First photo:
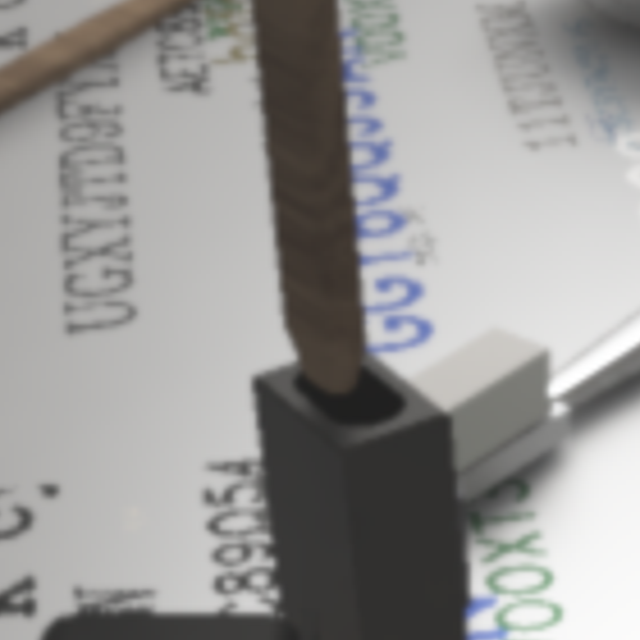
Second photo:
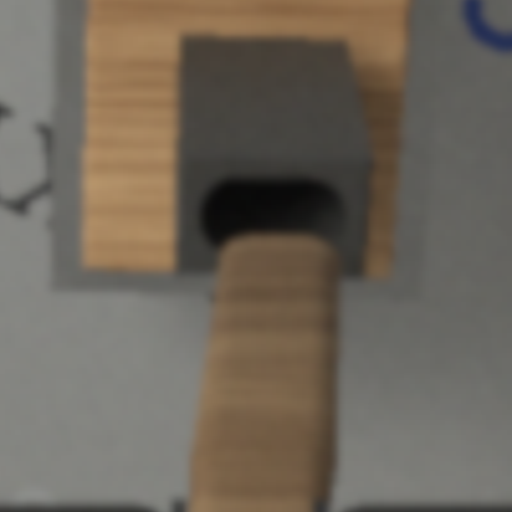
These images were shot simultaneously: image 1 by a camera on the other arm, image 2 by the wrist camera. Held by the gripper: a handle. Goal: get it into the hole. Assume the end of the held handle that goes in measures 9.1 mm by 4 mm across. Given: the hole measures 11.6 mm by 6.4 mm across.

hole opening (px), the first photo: (349, 392)
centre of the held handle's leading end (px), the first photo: (329, 379)
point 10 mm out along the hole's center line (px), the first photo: (337, 279)
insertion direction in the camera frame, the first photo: [0.06, 0.79, 0.61]
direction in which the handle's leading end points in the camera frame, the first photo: [0.06, 0.83, 0.56]
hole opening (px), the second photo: (272, 216)
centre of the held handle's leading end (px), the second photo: (281, 249)
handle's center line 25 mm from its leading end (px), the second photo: (273, 348)
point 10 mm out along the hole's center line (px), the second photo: (276, 257)
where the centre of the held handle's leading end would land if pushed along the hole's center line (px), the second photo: (280, 241)
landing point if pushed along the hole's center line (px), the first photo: (331, 403)
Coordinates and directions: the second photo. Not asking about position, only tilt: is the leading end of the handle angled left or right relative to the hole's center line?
right
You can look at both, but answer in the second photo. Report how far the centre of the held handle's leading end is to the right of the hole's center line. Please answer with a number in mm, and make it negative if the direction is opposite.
0
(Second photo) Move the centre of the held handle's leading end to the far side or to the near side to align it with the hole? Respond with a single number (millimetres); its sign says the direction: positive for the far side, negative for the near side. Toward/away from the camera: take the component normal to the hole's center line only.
-2
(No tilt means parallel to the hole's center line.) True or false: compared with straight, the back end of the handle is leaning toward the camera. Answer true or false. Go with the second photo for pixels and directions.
true
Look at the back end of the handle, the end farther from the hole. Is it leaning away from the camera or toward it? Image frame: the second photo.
Toward it
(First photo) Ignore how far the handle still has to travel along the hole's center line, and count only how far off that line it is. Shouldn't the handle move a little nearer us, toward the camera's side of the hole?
No
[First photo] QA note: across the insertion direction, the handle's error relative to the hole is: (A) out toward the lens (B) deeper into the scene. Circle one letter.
A
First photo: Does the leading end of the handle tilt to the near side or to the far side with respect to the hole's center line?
near side
